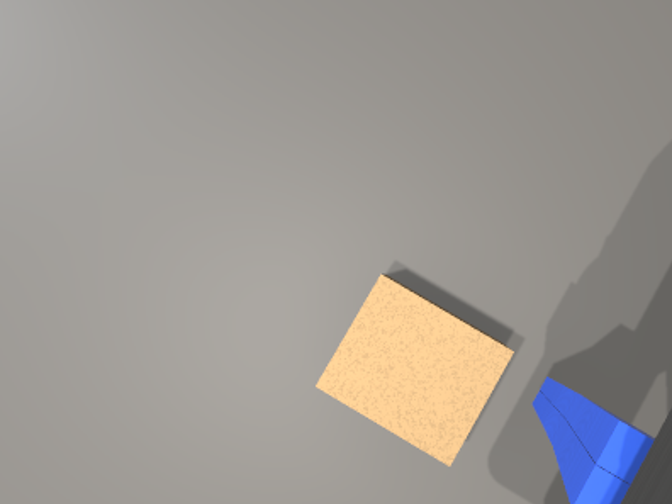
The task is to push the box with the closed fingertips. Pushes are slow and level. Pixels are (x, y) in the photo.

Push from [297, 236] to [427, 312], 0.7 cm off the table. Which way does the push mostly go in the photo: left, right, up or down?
right

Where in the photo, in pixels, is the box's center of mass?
[415, 362]

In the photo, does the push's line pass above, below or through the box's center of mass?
Above it

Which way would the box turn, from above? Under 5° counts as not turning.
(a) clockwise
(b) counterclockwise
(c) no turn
a
